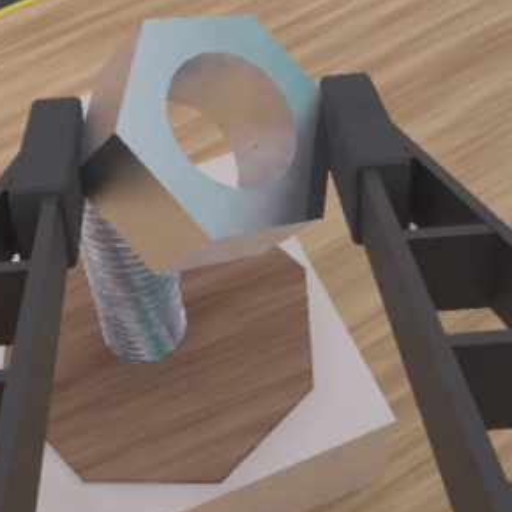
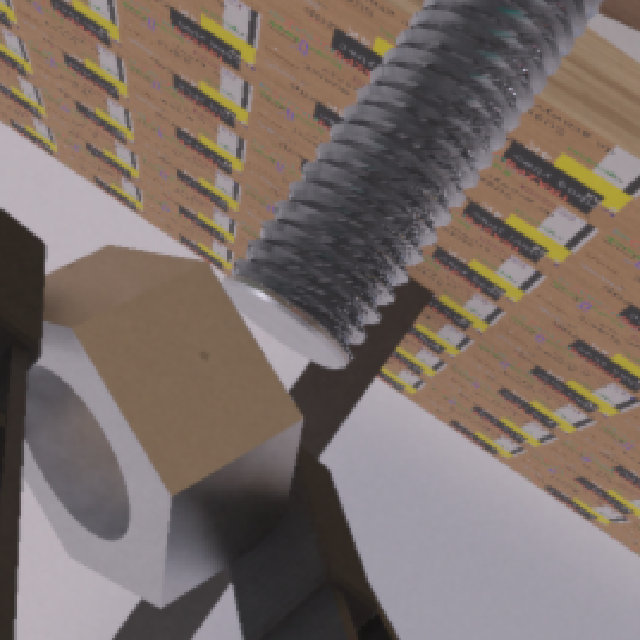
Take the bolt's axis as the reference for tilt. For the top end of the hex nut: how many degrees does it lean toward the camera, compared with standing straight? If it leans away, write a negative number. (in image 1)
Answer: +16.7°

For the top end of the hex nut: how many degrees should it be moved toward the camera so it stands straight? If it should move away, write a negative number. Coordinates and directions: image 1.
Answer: -16.7°

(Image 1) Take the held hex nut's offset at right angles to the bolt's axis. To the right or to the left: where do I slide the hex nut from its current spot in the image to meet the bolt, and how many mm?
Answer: To the left, 10.8 mm

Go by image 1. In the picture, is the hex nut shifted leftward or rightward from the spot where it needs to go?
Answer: It's shifted rightward.

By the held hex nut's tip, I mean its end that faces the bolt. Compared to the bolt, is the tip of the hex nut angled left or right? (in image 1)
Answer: Left.

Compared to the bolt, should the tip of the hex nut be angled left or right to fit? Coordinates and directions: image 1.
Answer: Right.

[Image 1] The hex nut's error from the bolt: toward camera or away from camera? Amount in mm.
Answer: Toward camera, 21.2 mm.

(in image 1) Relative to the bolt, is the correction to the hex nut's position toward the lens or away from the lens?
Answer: Away from the lens

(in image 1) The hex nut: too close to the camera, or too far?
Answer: Too close
